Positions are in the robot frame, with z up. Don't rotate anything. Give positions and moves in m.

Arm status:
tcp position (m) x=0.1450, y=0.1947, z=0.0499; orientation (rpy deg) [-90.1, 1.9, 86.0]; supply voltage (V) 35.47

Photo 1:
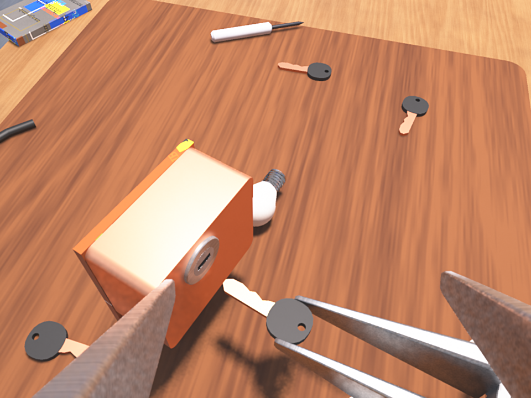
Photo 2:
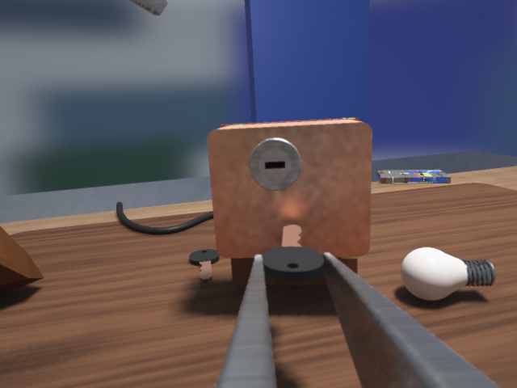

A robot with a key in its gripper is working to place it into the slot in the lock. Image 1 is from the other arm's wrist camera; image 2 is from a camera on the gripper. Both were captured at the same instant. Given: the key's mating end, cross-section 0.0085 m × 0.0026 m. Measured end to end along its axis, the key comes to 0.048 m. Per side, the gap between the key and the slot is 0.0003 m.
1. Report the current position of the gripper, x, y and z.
x=0.1450, y=0.1947, z=0.0499

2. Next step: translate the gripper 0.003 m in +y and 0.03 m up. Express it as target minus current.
x=0.0000, y=0.0030, z=0.0300
